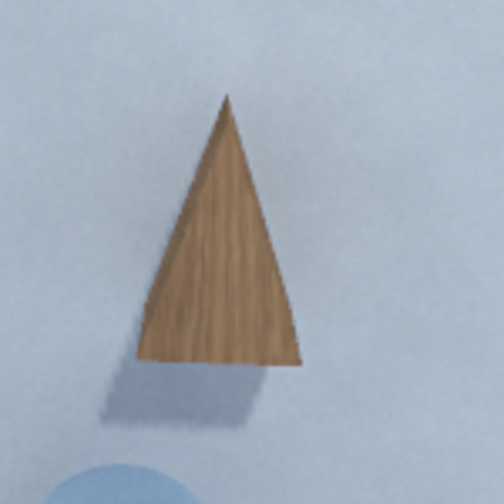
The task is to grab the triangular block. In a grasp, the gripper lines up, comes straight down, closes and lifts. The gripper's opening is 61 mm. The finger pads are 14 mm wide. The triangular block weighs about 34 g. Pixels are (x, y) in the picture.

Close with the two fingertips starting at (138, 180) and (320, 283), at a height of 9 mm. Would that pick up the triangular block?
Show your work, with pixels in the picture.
Way in: clear.
The fingers overlap it by 31 mm from their tips.
Width at the pads: 36 mm
Once gripped, the pads press on it about 20° from head-on.
Weight: about 34 g
Center of mass: (221, 258), 5 mm horizontally from the middle of where it's gripped
The pads can hold that.
Answer: Yes
